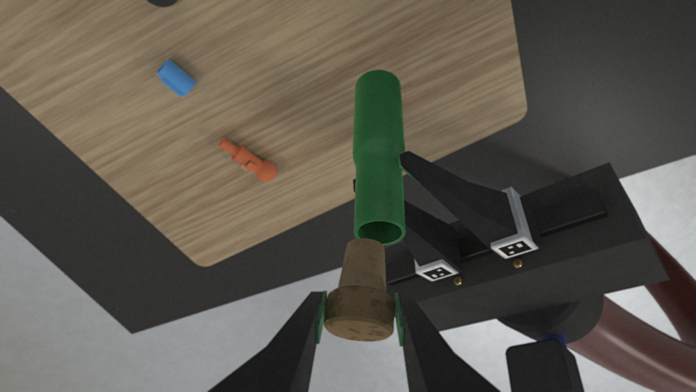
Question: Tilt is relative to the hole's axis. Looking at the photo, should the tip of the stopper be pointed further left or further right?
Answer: It should be pointed further left.

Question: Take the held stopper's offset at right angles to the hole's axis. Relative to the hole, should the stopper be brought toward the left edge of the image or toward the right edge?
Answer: It should be brought toward the right edge.
